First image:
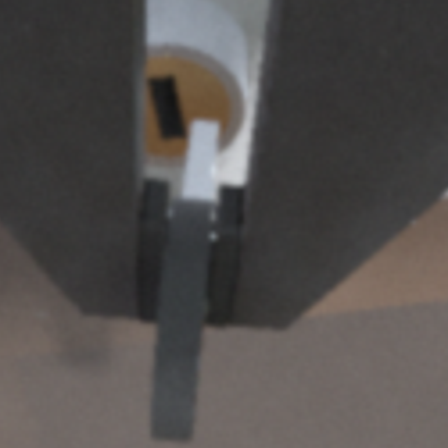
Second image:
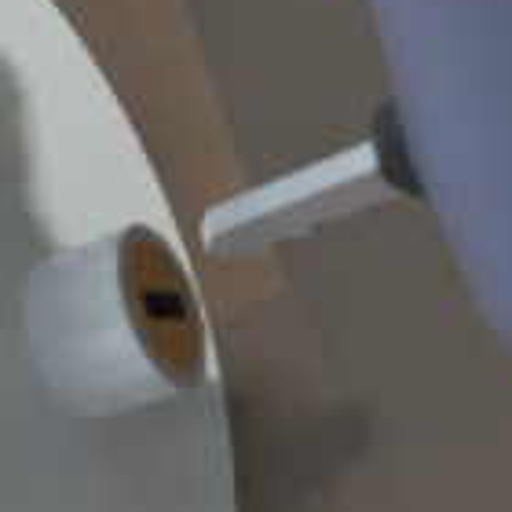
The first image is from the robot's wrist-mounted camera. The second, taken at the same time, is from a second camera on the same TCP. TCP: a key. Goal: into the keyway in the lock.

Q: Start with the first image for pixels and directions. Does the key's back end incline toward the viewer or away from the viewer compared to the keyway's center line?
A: Toward

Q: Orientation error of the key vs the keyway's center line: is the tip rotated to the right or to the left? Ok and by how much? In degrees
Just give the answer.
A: 1.8 degrees right

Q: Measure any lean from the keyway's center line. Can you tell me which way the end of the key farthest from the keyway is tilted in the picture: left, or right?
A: Left

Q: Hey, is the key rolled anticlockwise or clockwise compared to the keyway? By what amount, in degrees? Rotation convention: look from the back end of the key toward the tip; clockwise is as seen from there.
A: 12.5 degrees clockwise

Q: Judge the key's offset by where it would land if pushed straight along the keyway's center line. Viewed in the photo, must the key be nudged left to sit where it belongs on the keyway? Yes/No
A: Yes

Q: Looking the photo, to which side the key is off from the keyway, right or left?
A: Right
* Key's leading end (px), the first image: (204,142)
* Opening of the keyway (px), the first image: (167,108)
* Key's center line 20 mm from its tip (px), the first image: (192,244)
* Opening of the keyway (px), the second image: (163,305)
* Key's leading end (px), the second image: (210,242)
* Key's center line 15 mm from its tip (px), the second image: (333,192)
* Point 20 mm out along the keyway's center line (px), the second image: (335,243)
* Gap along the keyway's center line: 7 mm
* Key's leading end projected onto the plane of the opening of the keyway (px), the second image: (153,264)
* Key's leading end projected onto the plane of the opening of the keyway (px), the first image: (207,106)

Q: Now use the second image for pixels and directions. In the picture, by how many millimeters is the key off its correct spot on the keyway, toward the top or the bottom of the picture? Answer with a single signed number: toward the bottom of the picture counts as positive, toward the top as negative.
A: -4 mm

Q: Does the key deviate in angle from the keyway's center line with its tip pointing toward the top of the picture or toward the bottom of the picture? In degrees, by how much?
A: 1.3 degrees down

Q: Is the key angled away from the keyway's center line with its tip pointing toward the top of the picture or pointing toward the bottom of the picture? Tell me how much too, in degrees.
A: 1.3 degrees down
